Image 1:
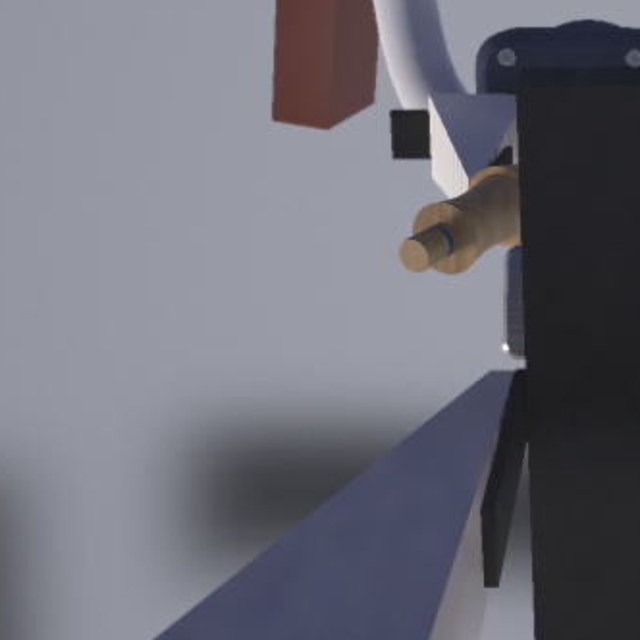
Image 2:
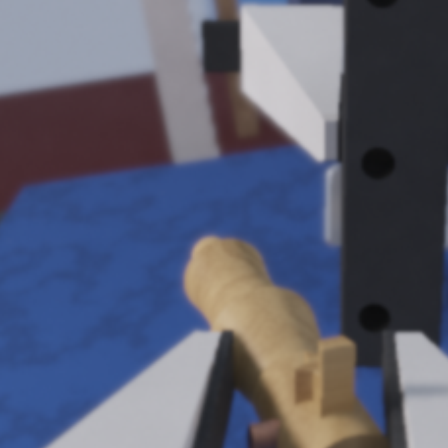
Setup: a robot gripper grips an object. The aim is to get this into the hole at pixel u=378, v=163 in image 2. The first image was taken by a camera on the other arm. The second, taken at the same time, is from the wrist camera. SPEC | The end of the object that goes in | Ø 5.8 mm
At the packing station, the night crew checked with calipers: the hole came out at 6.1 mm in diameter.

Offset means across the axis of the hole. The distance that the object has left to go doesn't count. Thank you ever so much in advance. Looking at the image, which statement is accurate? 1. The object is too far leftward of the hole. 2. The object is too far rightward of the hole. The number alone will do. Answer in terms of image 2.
1

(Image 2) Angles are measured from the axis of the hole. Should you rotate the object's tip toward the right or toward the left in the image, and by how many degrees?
Toward the right, 25°

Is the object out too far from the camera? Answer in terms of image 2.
Yes

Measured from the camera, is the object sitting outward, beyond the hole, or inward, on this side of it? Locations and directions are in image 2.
Outward

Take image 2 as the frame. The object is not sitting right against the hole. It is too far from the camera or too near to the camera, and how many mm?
Too far from the camera, by 16 mm.
